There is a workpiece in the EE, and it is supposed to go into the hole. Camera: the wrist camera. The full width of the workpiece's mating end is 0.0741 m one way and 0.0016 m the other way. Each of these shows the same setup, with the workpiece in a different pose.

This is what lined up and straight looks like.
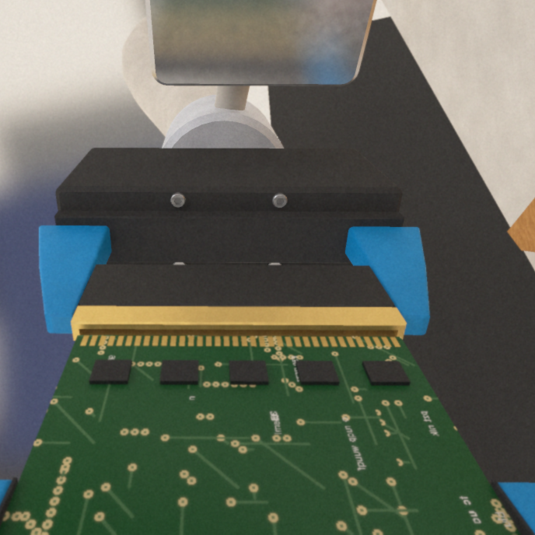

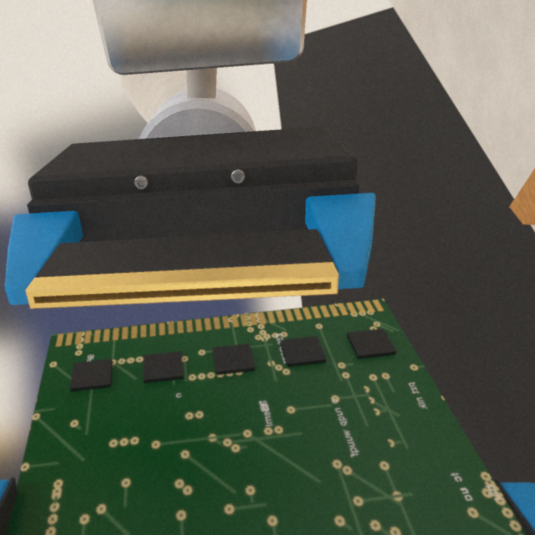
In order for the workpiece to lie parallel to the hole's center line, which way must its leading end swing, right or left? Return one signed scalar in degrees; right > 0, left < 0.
8
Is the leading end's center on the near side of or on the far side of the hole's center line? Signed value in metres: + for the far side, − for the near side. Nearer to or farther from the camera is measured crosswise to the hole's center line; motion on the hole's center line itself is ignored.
-0.0020
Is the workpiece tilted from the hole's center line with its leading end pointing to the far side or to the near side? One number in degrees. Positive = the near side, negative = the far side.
9
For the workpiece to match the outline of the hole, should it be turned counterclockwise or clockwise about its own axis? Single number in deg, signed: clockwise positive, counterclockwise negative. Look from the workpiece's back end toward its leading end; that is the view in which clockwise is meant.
-1
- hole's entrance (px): [179, 292]
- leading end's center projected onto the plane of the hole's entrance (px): [219, 288]
